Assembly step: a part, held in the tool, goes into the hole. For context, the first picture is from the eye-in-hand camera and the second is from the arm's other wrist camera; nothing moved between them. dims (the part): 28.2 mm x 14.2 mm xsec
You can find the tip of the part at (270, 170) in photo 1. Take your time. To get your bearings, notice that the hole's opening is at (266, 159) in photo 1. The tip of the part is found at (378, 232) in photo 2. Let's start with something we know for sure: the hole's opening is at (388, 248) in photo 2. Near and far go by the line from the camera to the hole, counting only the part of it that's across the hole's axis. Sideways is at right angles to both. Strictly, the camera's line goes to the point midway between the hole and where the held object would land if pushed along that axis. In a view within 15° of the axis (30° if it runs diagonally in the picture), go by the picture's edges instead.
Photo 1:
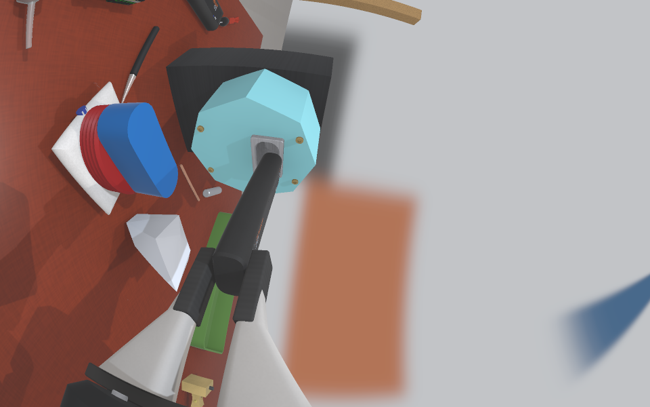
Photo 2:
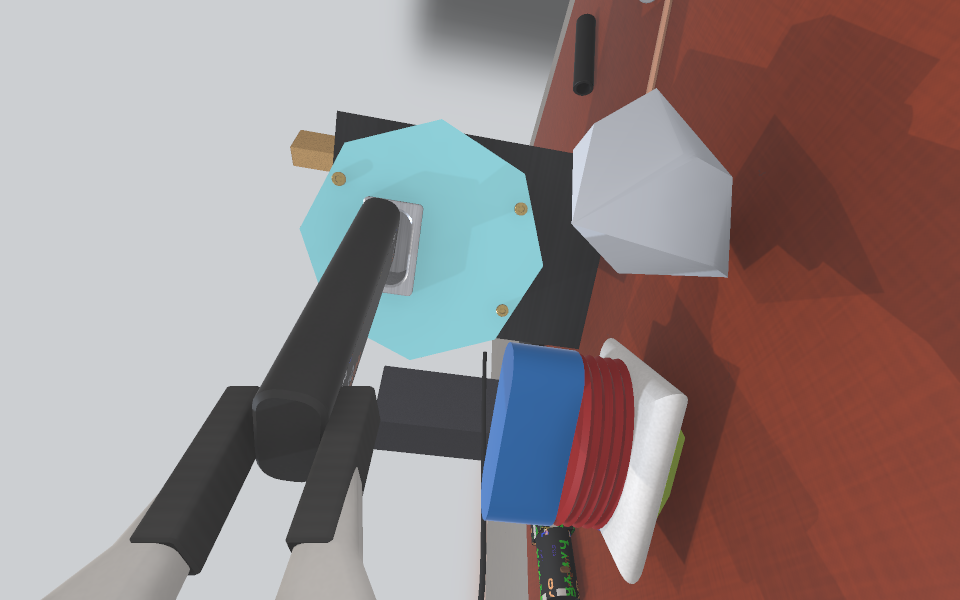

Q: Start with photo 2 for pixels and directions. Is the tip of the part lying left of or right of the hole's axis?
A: left
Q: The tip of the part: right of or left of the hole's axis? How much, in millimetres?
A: left, 2.6 mm
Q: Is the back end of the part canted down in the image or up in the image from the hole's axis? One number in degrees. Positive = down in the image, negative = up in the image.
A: 19.4
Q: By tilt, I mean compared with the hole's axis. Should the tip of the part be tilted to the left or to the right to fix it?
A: The tip should be tilted to the left.
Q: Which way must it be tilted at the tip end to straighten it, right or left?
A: left
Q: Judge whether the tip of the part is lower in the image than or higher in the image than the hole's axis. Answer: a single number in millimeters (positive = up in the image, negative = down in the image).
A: 6.6
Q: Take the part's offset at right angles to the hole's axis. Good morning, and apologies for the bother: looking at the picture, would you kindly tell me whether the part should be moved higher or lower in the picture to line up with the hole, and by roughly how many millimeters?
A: Lower, by 6.6 mm
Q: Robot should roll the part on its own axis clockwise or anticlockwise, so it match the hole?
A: anticlockwise
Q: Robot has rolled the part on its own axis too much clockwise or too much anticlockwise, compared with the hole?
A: clockwise
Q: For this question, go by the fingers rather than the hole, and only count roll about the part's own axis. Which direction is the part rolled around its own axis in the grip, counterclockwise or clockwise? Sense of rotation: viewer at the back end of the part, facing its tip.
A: clockwise
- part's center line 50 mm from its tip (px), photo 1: (253, 212)
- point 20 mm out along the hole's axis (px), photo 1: (260, 180)
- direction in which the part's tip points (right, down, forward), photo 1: [0.00, -0.57, 0.83]
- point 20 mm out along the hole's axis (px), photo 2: (380, 256)
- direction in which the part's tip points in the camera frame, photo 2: [0.00, -0.57, 0.83]
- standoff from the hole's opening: 4.5 mm
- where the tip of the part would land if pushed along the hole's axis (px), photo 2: (380, 231)
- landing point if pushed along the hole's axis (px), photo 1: (271, 165)
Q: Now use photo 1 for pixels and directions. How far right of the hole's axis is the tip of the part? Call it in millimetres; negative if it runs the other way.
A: 4.9
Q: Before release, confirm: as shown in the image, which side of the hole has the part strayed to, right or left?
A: Right
